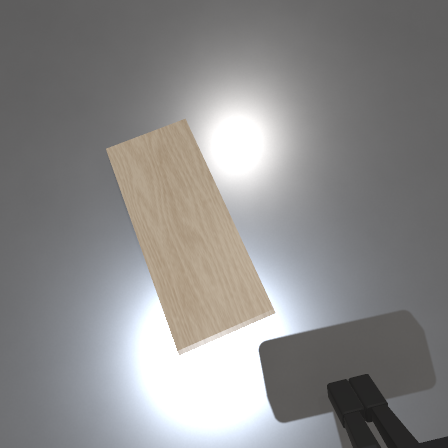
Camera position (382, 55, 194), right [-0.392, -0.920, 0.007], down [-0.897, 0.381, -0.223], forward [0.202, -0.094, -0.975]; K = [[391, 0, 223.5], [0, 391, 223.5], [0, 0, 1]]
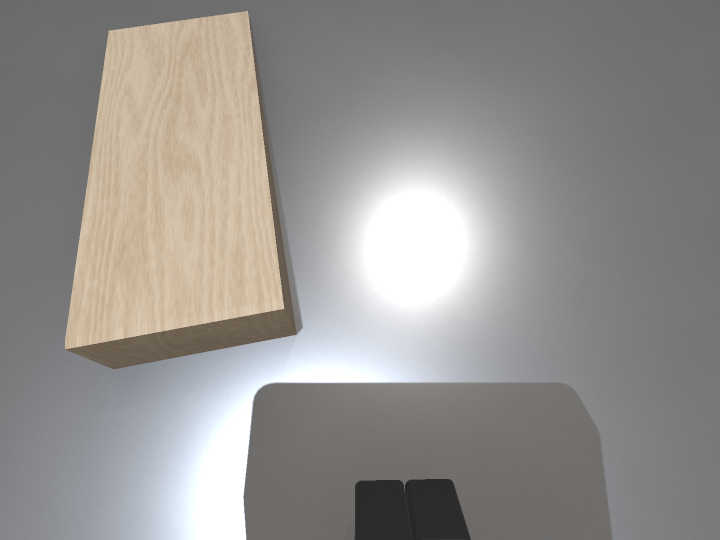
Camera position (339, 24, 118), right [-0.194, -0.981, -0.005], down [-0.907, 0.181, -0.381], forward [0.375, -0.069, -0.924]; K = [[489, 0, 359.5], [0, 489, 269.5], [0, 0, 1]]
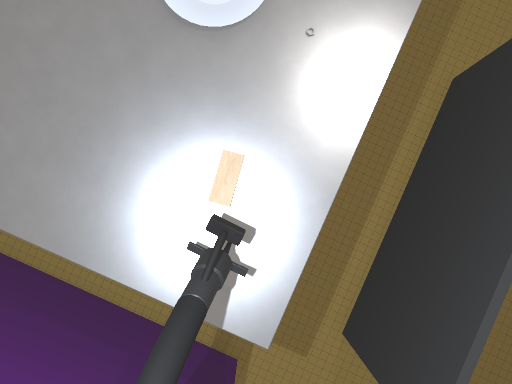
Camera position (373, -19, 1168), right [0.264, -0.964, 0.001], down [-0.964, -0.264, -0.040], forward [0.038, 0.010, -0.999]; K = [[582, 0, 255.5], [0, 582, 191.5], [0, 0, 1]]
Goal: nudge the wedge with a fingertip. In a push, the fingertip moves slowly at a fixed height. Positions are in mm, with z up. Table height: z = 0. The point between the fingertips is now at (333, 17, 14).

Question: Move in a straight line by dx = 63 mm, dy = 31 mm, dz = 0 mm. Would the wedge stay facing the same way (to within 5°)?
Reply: Yes

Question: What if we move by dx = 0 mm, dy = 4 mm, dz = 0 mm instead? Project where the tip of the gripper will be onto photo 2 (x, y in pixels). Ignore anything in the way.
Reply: (384, 503)

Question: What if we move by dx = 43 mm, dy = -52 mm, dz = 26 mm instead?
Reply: (634, 193)

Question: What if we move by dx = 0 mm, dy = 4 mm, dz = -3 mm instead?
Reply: (382, 502)

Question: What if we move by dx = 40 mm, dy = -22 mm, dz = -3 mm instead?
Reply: (457, 290)
